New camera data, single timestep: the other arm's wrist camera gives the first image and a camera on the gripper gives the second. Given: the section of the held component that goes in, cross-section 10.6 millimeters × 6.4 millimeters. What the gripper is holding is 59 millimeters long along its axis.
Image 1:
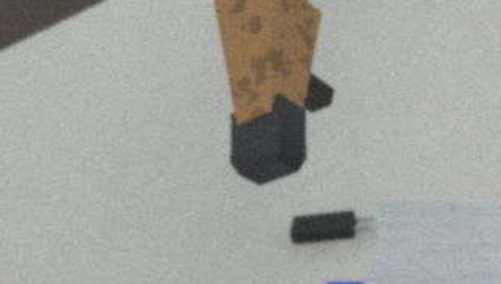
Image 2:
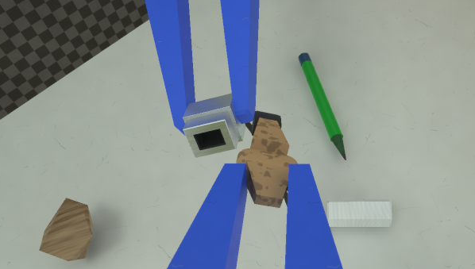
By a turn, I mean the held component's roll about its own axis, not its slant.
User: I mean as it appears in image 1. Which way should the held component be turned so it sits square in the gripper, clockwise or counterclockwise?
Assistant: Clockwise
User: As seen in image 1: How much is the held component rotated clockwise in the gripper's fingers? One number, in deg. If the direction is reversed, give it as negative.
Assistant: -14
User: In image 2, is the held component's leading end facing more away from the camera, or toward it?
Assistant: Away
